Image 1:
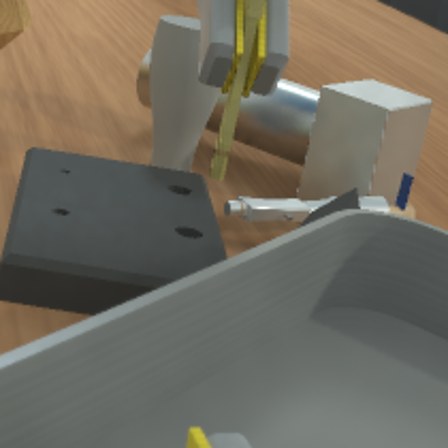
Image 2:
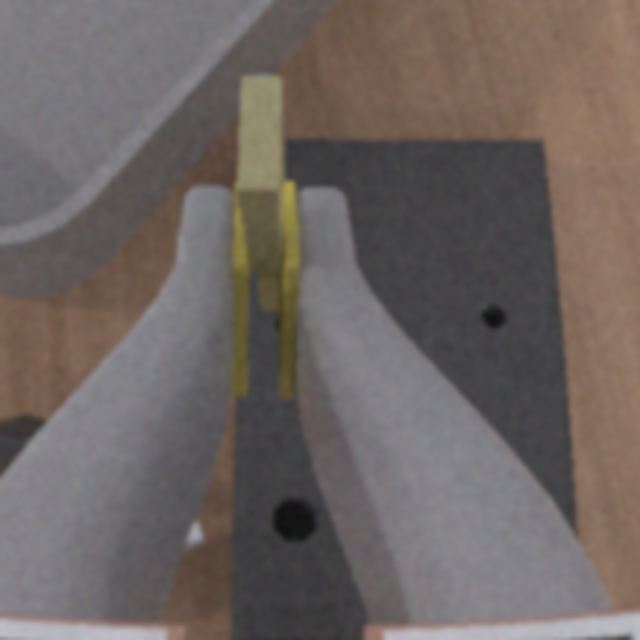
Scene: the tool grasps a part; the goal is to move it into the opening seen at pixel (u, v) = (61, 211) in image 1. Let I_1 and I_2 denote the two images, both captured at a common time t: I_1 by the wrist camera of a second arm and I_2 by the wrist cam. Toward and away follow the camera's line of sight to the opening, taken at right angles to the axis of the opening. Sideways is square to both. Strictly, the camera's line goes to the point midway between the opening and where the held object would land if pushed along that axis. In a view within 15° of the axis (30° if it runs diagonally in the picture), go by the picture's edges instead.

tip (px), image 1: (215, 178)
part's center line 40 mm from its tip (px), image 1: (252, 8)
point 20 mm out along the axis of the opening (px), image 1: (73, 130)
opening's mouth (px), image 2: (494, 316)
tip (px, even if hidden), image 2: (272, 297)
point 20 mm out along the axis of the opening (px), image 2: (524, 276)
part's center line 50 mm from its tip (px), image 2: (264, 191)
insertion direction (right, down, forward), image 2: [0.00, 0.50, 0.86]
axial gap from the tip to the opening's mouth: 13.9 mm
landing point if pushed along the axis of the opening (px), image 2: (270, 324)
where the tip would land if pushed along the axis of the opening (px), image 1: (204, 233)
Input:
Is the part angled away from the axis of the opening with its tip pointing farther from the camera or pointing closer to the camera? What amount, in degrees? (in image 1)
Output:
closer, 5°
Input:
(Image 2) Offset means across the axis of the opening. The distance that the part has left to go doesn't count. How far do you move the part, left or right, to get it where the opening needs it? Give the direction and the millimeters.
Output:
31.0 mm right
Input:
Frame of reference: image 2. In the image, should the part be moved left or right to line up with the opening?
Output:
Right
